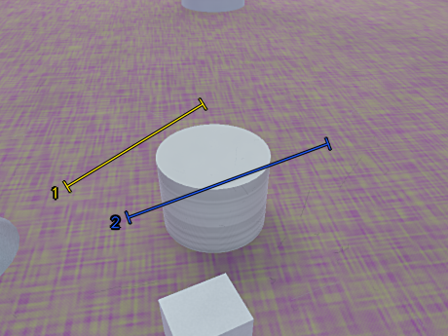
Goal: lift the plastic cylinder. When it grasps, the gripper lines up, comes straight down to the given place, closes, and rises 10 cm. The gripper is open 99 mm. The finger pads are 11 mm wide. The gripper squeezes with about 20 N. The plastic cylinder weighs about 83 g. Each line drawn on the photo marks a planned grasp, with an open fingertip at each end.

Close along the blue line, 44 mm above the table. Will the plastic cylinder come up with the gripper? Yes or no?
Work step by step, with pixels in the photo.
Open fingertips: [128, 217] and [328, 143]
Way in: clear.
Between the pads: nothing. They close 3 mm short of it.
Answer: No
